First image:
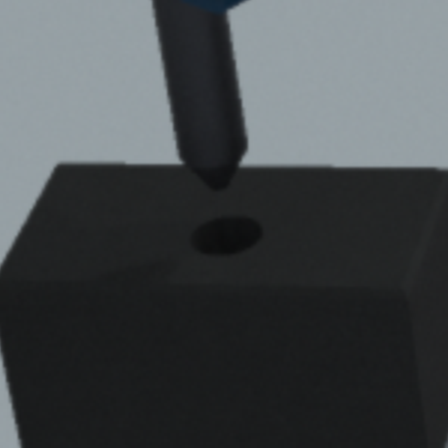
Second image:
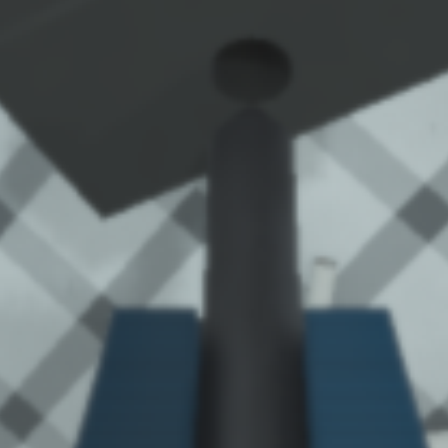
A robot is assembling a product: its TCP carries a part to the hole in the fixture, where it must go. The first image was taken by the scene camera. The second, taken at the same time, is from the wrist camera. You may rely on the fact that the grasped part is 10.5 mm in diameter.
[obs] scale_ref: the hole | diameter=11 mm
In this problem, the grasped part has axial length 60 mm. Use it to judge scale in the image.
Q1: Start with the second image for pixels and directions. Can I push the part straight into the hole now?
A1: Yes. It's lined up and straight, so push it straight in.

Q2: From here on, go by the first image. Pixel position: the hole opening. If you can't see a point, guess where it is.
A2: (226, 235)

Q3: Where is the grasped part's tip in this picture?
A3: (219, 185)

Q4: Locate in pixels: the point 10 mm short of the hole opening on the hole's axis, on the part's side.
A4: (217, 178)

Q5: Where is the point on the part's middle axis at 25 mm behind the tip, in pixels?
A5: (195, 38)

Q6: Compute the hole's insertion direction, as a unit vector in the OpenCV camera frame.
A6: [0.09, 0.85, 0.51]

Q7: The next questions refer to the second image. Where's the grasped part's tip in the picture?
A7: (252, 114)

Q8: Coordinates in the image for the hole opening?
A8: (251, 71)

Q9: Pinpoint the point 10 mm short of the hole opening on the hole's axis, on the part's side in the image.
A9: (251, 121)

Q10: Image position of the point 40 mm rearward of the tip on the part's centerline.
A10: (251, 382)

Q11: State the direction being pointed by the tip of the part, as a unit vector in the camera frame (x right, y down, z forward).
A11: [0.00, -0.60, 0.80]

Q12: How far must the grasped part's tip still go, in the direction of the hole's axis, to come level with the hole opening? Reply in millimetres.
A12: 8.8 mm

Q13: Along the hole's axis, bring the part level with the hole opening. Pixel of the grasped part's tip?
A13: (252, 70)

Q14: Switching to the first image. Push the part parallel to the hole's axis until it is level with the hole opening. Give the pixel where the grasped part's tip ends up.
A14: (227, 235)
